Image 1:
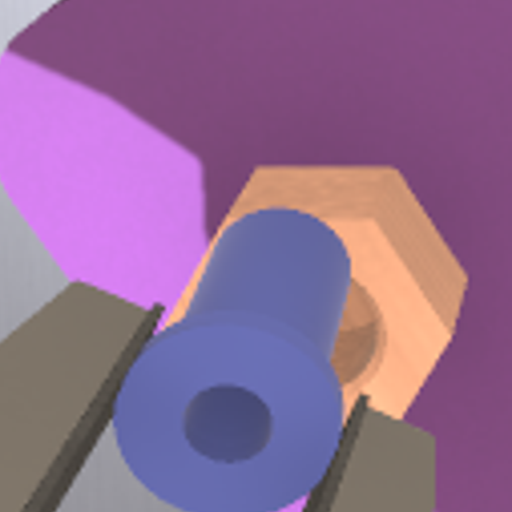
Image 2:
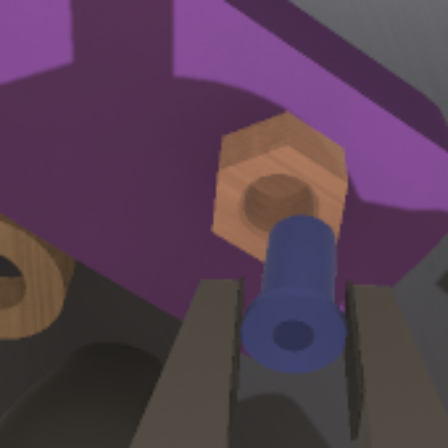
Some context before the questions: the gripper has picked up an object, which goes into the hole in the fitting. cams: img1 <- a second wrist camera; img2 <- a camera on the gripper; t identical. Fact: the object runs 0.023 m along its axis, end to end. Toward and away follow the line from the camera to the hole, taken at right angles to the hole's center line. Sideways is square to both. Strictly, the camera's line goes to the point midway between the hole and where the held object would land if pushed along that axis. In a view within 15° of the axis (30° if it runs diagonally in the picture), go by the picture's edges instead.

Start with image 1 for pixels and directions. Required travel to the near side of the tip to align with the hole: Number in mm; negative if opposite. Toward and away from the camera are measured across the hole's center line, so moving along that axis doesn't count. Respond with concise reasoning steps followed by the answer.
Image 1: tip at [281, 271], hole at [305, 335]
Image 2: tip at [302, 243], hole at [279, 208]
Let g be the gap along the axis, d the offset away from image 1's camera, and s the offset to the right in image 1
s ≈ -4.0 mm
In image 1 it looks -3.8 mm out along the axis: 0.49 g + 0.87 d + 0.02 s = -3.8
In image 2 it looks 5.6 mm out along the axis: 0.56 g - 0.83 d - 0.03 s = 5.6
Solving: g = 1.9 mm, d = -5.3 mm
Final answer: -5.3
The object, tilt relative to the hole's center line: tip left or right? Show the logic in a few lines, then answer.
Tip at [281, 271]
20 mm back along its center line: [234, 404]
If it were straight, that would be at [216, 397]
The difference has a component of 19.9 px right
At about 14.93 px/mm, that's 19.9 / 14.93 = 1.3 mm
Its tail end leans asin(1.3 / 20) = 4° that way, so its tip points left
Final answer: left
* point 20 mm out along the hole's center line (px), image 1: [246, 467]
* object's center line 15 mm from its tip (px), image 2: [296, 302]
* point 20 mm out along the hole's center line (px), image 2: [277, 286]
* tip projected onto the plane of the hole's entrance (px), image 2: [302, 236]
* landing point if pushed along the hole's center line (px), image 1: [286, 261]
